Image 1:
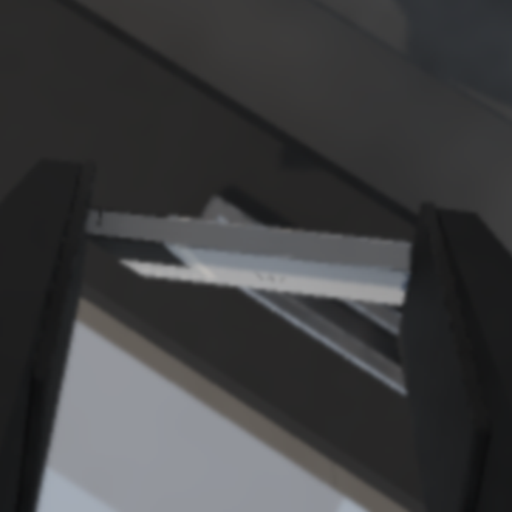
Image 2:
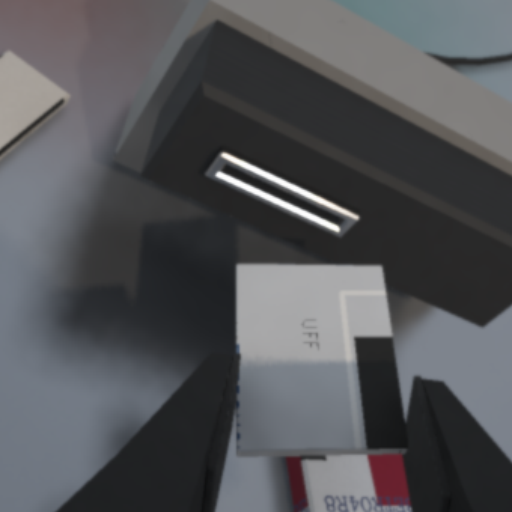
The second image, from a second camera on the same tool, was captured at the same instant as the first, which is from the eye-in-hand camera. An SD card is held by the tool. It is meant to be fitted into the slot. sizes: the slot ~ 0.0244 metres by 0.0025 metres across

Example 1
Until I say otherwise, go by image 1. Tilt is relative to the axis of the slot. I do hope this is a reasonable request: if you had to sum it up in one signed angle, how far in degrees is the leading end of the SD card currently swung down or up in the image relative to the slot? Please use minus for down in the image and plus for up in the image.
-4°
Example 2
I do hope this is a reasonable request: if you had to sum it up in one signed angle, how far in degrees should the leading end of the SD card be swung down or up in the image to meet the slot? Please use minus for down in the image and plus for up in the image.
+4°
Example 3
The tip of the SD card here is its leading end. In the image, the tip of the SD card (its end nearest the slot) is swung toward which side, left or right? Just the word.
right
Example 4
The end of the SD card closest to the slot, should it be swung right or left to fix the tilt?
It should be swung left.
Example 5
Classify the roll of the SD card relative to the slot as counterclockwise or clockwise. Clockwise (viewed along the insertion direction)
Counterclockwise
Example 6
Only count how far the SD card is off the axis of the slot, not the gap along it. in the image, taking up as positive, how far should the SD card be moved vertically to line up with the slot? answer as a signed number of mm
-2 mm
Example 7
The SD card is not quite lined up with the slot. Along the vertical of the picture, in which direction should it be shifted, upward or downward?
Downward
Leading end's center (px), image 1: (271, 278)
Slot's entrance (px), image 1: (316, 298)
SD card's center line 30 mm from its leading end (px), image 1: (248, 242)
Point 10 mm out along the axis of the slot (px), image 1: (325, 297)
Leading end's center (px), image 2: (309, 267)
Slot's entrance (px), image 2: (283, 198)
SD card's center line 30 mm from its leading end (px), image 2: (322, 439)
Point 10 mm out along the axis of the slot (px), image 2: (279, 240)
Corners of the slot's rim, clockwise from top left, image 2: (225, 165), (345, 221), (338, 229), (219, 174)
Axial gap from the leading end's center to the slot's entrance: 14 mm
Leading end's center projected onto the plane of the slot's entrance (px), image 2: (313, 206)
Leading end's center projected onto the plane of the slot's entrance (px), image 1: (263, 280)
